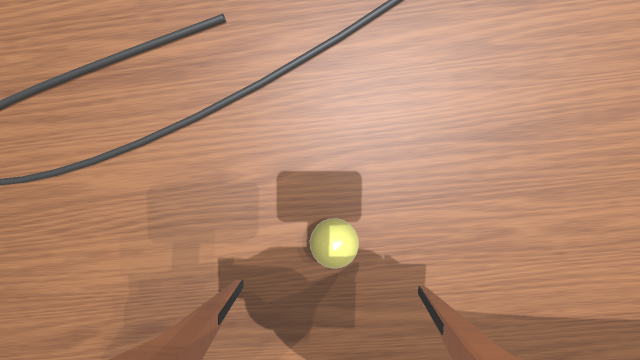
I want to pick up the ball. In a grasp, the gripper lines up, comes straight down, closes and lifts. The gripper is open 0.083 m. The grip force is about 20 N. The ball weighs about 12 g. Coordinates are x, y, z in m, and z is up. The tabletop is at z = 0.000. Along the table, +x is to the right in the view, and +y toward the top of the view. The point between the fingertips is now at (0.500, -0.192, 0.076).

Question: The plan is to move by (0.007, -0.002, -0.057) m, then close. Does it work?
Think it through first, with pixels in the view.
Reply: Open fingertips: (279, 246) and (402, 250)
Their height above the table: 0.019 m
Way in: clear.
The fingers overlap it by 0.014 m from their tips.
Width at the pads: 0.032 m
Once gripped, the pads press on it about 10° from head-on.
Weight: about 12 g
Center of mass: (334, 242), 0.003 m horizontally from the middle of where it's gripped
The pads can hold that.
Answer: Yes
